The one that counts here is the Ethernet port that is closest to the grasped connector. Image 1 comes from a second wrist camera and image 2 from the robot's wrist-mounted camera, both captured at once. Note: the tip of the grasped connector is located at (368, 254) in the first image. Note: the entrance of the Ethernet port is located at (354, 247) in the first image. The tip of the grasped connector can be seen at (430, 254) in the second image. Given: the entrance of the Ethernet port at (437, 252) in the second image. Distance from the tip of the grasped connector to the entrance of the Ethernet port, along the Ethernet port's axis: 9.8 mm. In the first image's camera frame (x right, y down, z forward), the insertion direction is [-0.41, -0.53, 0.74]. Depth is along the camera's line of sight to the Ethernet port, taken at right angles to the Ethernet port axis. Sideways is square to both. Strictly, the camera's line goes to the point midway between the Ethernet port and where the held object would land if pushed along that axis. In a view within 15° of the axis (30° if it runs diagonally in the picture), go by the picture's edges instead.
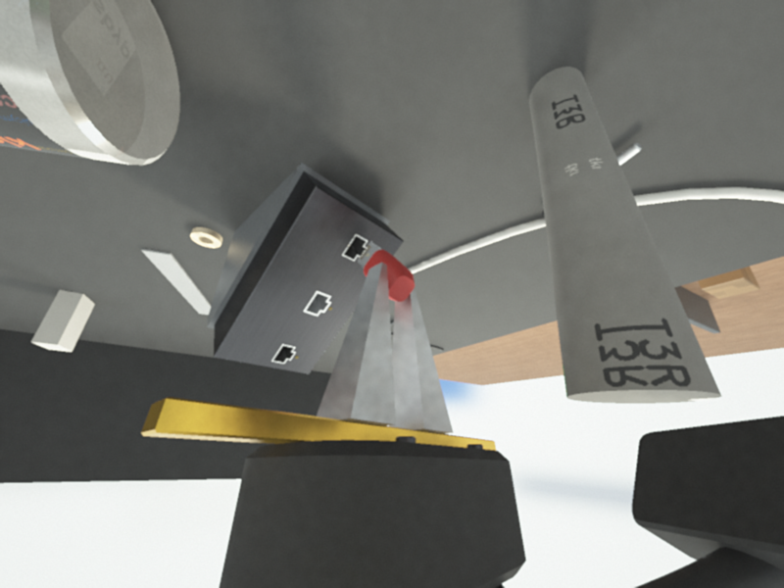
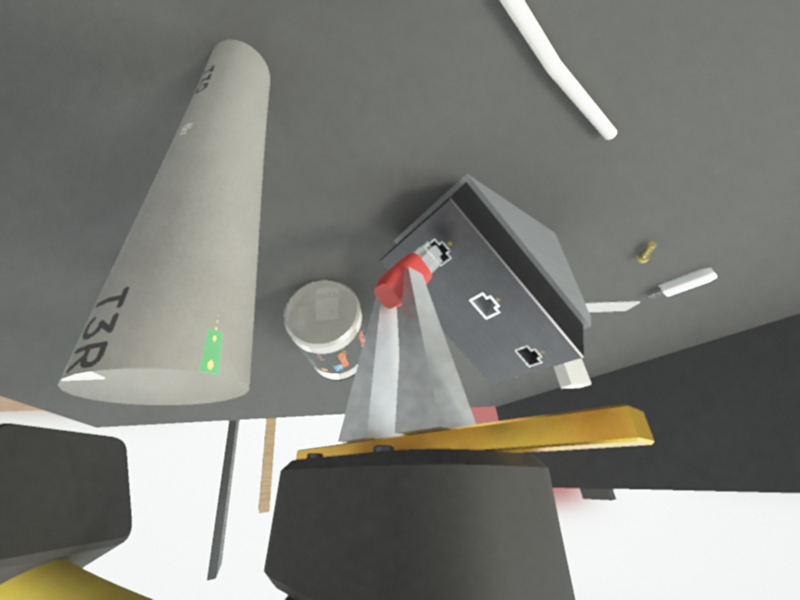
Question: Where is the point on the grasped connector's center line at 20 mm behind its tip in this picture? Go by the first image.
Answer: (383, 270)
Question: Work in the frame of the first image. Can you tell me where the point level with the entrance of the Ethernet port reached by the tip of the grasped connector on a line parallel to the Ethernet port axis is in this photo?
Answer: (361, 245)
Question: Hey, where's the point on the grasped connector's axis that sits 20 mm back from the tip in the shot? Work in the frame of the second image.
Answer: (410, 274)
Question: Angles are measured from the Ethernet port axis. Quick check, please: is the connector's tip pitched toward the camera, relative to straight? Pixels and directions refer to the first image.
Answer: No
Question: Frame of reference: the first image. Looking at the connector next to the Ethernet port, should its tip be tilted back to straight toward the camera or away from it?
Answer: Its tip should be tilted back toward the camera.
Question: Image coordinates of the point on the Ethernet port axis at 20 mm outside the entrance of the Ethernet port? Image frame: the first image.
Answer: (368, 266)
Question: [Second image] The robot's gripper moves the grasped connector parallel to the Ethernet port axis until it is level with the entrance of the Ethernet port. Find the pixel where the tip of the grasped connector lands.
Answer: (437, 245)
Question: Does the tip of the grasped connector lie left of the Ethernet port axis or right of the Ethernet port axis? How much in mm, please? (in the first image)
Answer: 3.5 mm right
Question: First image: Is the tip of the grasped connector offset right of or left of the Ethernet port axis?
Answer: right
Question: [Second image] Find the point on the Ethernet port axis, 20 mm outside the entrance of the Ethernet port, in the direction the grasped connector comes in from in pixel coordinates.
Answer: (423, 271)
